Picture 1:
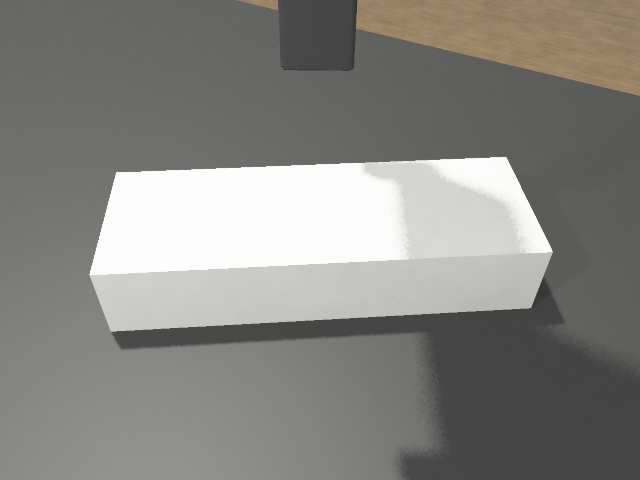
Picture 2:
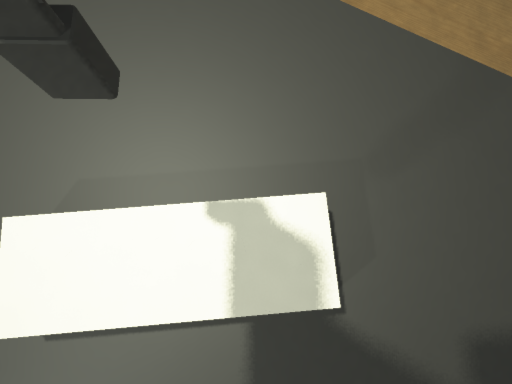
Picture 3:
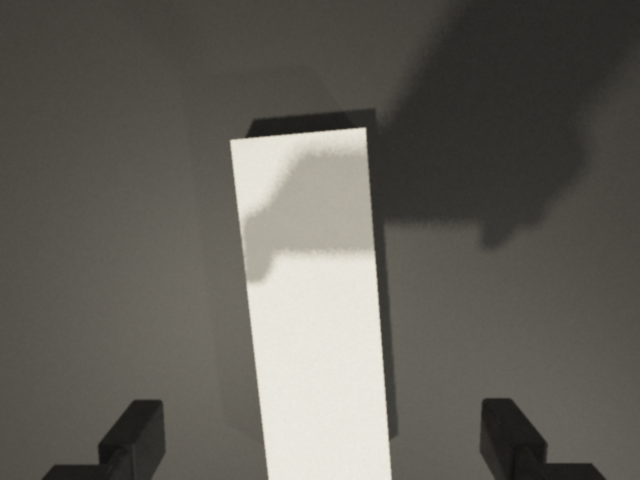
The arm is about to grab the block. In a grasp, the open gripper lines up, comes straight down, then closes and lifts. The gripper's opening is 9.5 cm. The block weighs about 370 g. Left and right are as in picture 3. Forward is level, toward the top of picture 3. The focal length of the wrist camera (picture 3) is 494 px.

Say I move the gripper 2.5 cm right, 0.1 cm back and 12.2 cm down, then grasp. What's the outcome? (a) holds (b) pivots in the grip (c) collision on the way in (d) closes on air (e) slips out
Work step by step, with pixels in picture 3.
Open fingertips: [281, 311] and [455, 311]
Their height above the table: 1.1 cm
Way in: a finger hits the block at [276, 310].
Answer: c
